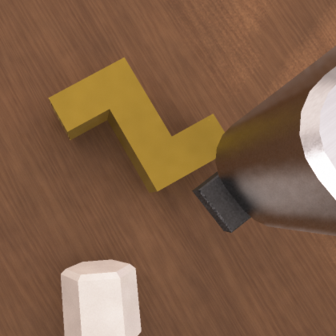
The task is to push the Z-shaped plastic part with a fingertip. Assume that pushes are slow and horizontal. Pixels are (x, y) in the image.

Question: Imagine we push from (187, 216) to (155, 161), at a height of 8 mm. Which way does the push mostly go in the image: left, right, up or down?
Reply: up

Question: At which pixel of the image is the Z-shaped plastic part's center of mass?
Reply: (137, 127)

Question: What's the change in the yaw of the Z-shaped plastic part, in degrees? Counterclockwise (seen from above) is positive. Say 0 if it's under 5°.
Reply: 0
